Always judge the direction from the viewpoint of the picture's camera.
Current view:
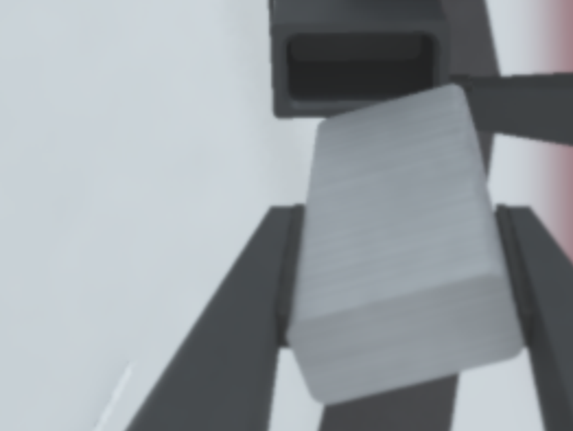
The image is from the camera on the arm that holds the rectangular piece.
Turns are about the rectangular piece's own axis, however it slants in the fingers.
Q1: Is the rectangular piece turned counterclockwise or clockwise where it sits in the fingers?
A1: Counterclockwise
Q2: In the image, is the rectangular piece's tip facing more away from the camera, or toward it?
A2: Away
